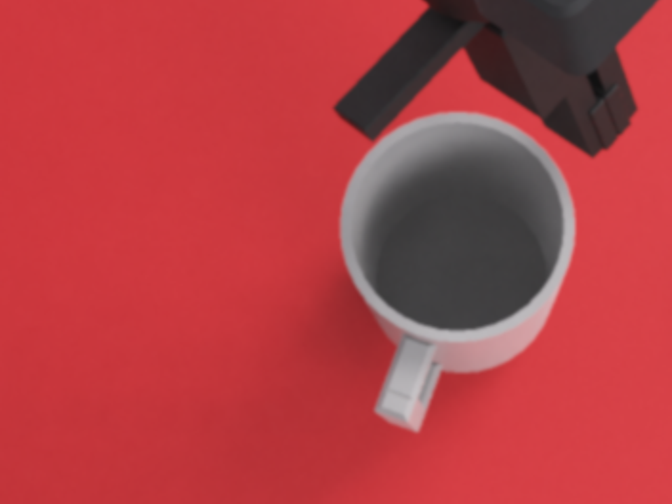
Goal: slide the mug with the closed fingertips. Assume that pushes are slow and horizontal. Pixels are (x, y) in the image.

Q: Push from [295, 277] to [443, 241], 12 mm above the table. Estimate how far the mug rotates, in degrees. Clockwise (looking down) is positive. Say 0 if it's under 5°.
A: 39
